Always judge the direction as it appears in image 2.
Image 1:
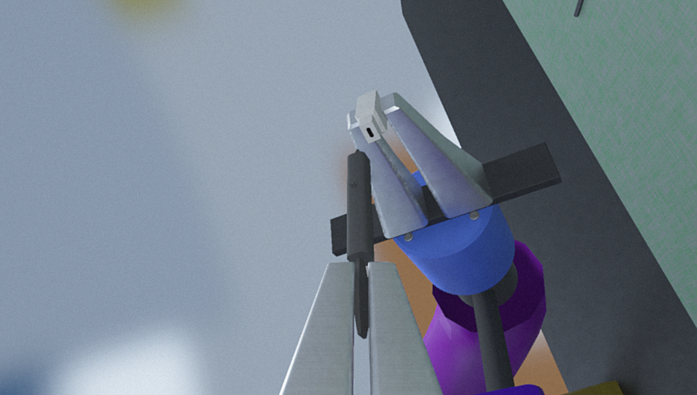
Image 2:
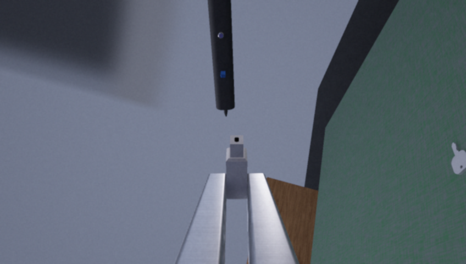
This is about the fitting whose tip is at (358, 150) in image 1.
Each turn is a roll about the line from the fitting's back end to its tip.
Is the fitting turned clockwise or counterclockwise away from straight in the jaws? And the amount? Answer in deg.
counterclockwise, 28°

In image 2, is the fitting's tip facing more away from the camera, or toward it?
away

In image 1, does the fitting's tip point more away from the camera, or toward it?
away
